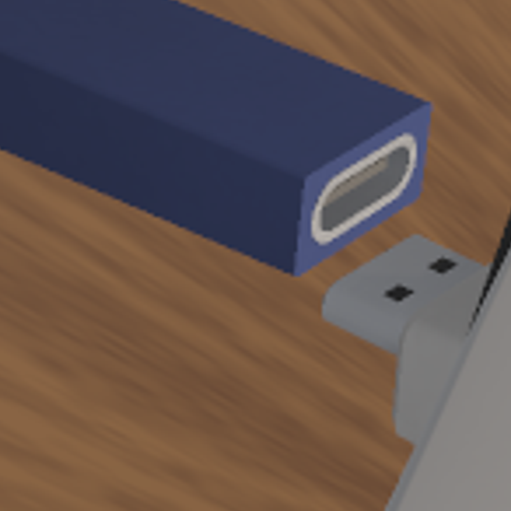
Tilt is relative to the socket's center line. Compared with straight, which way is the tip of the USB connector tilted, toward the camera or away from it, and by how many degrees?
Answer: Away from the camera, 4°

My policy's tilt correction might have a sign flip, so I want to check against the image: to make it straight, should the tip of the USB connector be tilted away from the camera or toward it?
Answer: The tip should be tilted toward the camera.

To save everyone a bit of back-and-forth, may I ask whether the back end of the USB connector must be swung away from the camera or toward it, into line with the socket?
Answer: Away

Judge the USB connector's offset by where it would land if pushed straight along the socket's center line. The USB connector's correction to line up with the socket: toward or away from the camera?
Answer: Away

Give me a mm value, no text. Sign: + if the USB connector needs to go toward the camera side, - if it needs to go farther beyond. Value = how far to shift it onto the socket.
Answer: -7.5

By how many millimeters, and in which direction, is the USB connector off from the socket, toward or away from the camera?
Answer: 7.5 mm toward the camera

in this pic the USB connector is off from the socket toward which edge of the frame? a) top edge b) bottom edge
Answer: b

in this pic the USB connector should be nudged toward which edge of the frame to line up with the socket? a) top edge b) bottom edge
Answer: a
